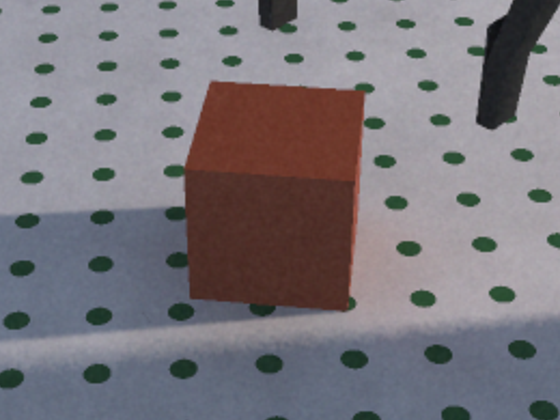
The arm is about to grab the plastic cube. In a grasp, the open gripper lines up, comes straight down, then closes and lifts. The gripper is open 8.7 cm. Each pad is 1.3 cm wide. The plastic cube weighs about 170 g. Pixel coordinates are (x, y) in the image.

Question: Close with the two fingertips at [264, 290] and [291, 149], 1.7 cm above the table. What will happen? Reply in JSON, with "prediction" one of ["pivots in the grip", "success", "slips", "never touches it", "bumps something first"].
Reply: {"prediction": "success"}
